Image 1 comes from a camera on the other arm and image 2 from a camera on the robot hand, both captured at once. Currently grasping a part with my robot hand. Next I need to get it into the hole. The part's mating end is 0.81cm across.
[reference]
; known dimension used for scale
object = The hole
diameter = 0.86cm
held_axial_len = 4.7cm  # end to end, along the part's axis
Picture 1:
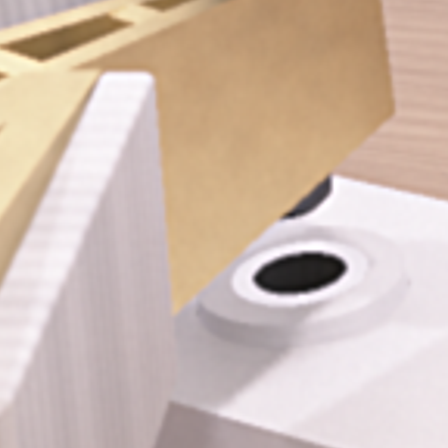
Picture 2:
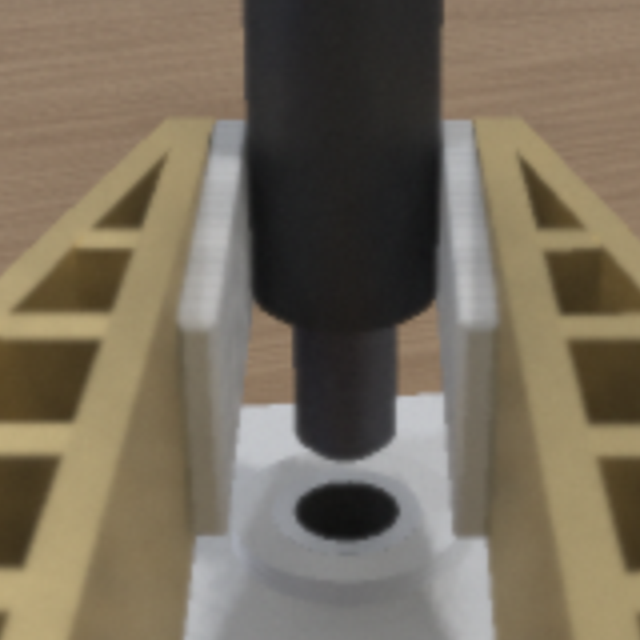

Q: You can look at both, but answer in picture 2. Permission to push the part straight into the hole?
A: Yes. It's lined up and straight, so push it straight in.
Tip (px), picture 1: (289, 205)
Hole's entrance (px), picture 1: (300, 273)
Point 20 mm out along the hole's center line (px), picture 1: (270, 67)
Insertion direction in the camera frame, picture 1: [0.07, 0.91, 0.42]
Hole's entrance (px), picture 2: (346, 511)
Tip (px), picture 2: (345, 442)
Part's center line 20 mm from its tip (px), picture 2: (344, 215)
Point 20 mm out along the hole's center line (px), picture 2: (345, 295)
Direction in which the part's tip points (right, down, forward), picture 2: [0.00, 0.91, 0.40]
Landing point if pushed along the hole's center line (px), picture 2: (346, 511)
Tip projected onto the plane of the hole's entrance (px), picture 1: (299, 273)
